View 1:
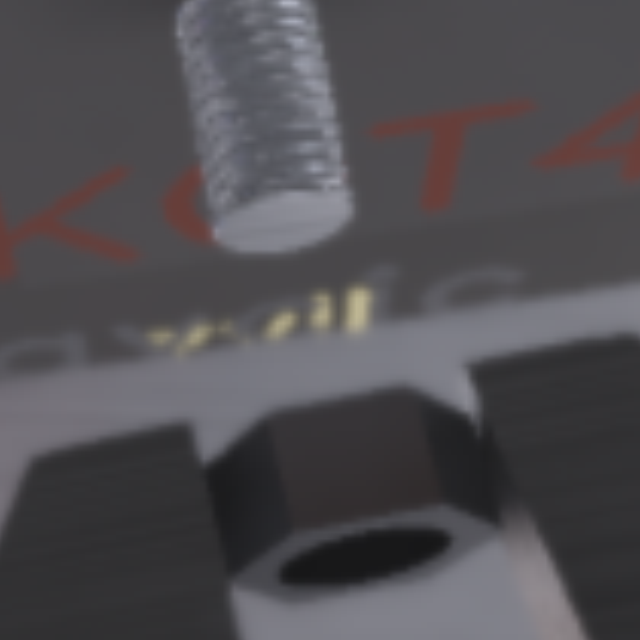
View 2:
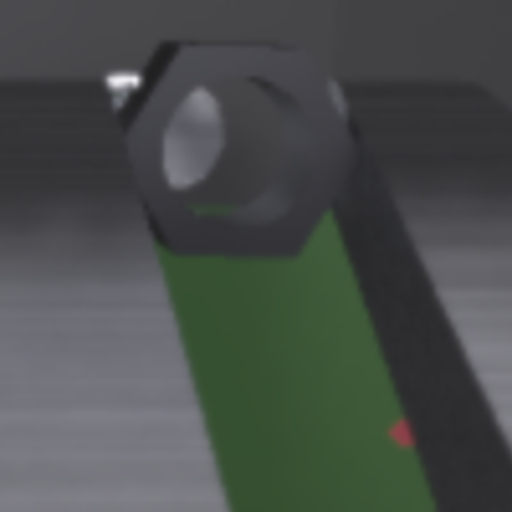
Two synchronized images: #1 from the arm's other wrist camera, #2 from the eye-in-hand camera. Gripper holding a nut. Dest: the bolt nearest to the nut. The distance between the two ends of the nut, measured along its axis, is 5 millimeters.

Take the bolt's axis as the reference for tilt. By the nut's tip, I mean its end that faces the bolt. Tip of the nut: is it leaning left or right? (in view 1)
Left.
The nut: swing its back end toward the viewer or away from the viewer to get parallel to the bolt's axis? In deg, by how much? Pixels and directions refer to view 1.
Away, 1.9°
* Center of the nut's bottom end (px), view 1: [334, 437]
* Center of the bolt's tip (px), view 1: [283, 225]
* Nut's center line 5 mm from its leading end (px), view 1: [363, 555]
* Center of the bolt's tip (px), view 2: [171, 134]
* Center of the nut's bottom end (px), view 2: [213, 142]
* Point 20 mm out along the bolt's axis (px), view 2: [295, 158]
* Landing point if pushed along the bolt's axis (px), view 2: [163, 132]
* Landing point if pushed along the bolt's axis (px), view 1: [294, 224]
